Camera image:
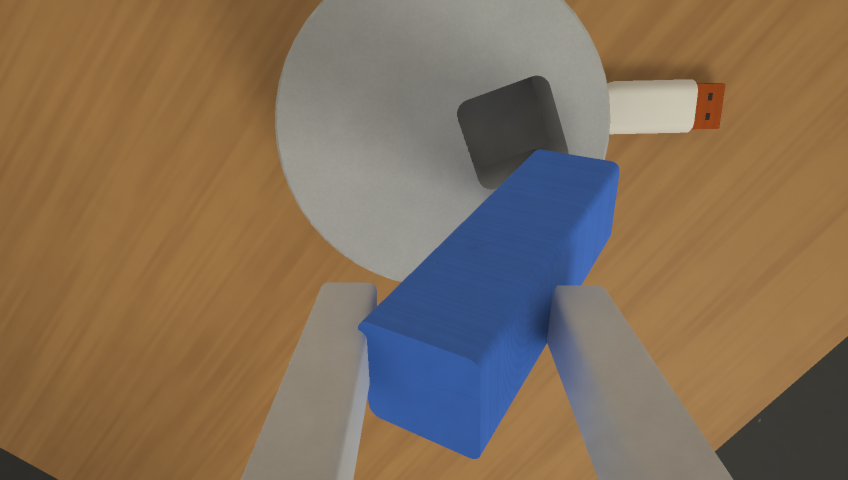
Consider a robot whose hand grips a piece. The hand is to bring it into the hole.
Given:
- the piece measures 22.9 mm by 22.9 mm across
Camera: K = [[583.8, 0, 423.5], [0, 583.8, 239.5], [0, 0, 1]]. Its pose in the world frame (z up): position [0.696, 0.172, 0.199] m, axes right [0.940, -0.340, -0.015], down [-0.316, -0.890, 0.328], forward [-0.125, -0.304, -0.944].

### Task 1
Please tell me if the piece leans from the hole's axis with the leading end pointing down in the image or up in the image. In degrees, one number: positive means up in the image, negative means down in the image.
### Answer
12
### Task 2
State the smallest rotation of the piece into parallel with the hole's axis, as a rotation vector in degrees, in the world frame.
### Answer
[-2, 32, 0]
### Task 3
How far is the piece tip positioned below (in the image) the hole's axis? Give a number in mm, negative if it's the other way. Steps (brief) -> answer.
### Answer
Leading end at (571, 195), hole at (513, 134)
Gap along the axis ≈ 10.5 mm
Pushed straight in, it lands at (563, 185)
Its miss has a component of 51.2 px down in the image
Scale that way ≈ 3.55 px/mm
Offset = 51.2 / 3.55 = 14.4 mm
=> 14.4
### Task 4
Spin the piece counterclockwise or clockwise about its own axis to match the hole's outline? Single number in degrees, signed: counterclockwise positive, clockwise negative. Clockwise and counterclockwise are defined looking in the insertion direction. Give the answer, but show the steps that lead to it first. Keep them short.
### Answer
Across its leading end, its midline runs from (531, 187) to (615, 203)
Matched to the hole, that would run from (532, 200) to (614, 189)
So it's rolled about 20° clockwise
=> 20
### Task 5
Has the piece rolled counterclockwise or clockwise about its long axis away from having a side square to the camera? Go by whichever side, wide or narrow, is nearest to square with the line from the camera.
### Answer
counterclockwise
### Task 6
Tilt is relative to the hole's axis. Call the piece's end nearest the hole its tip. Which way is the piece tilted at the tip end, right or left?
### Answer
Right
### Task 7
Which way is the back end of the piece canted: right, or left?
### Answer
It's canted left.
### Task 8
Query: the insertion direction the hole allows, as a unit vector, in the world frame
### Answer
[0.00, 0.00, -1.00]
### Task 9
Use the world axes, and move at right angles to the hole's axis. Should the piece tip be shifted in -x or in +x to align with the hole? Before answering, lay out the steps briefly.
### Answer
Move right ≈ -14.9 mm, along [0.94, -0.34, 0.00]
Move down in the image ≈ -14.4 mm, along [-0.34, -0.94, 0.00]
x: -14.9 × 0.94 + -14.4 × -0.34 = -9.1 mm
=> -x
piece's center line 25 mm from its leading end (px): (537, 239)
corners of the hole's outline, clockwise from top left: (452, 105), (546, 71), (571, 162), (482, 193)
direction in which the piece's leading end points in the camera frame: [0.51, -0.47, 0.72]
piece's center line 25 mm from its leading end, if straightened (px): (596, 223)
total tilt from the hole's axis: 33 degrees
